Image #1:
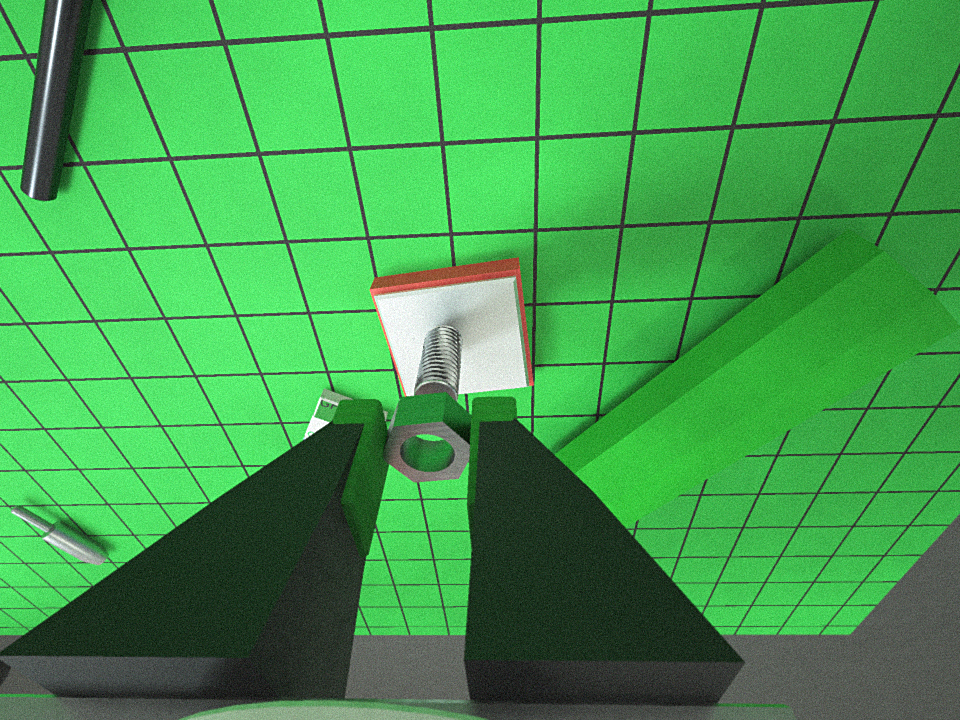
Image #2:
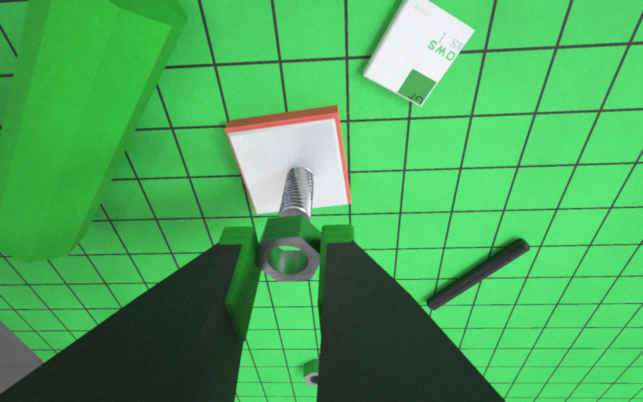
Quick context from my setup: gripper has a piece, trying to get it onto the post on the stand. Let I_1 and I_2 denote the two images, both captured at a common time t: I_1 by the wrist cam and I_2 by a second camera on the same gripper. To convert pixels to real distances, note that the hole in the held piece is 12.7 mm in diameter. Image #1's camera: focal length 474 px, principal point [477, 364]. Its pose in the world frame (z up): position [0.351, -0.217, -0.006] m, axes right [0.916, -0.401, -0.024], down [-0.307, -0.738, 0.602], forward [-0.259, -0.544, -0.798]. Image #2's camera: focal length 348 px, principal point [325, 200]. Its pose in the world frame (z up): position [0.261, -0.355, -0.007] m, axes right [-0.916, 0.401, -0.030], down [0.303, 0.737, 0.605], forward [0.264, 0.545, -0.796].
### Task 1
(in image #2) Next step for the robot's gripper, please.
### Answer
It's lined up and straight, so slide it straight on.
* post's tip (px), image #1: [435, 398]
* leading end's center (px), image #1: [431, 422]
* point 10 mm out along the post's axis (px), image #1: [431, 425]
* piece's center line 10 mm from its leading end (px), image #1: [427, 453]
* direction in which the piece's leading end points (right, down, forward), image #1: [0.03, -0.60, 0.80]
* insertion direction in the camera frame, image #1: [0.02, -0.60, 0.80]
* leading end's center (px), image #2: [291, 238]
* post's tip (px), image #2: [294, 220]
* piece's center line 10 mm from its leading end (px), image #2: [288, 260]
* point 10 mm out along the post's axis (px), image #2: [291, 239]
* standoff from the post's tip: 9.2 mm
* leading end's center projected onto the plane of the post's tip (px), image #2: [294, 220]
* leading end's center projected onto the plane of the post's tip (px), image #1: [435, 398]
